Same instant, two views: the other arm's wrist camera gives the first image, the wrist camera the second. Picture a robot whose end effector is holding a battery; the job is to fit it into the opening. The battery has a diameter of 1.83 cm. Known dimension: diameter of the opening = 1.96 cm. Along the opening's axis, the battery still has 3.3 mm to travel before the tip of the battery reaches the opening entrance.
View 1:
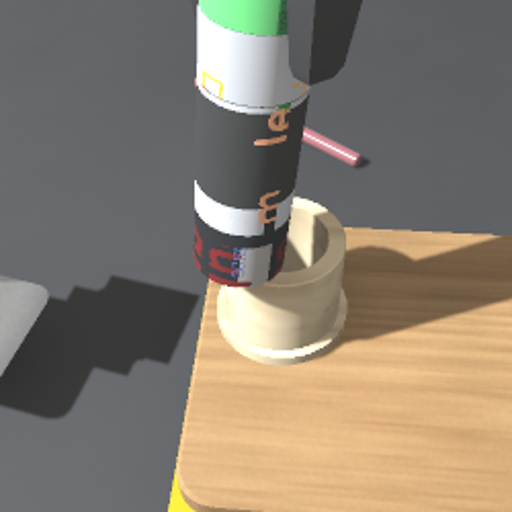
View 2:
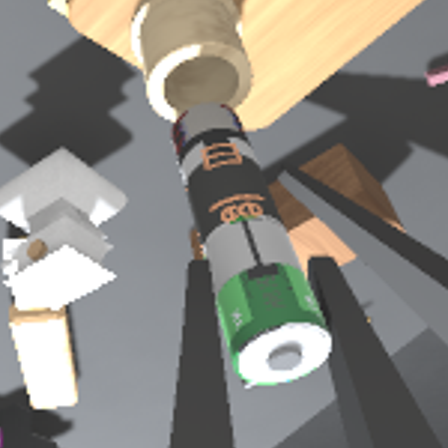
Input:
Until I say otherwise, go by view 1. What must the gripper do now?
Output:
Swing the battery's rear end 6° left and 2° toward the camera, pivoting on its tip. Shift the battery 9 mm right and 8 mm away from the camera. Then guide it straight in.
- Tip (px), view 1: [238, 256]
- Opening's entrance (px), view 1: [282, 238]
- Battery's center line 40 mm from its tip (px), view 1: [254, 77]
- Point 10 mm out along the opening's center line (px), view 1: [283, 203]
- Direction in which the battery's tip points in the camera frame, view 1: [-0.07, 0.64, 0.77]
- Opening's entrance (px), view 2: [200, 86]
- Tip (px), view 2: [205, 129]
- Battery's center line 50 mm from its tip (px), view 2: [259, 287]
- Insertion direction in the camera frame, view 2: [-0.12, -0.65, 0.75]
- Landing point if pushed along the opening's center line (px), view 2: [203, 121]
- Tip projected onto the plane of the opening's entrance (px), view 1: [239, 267]
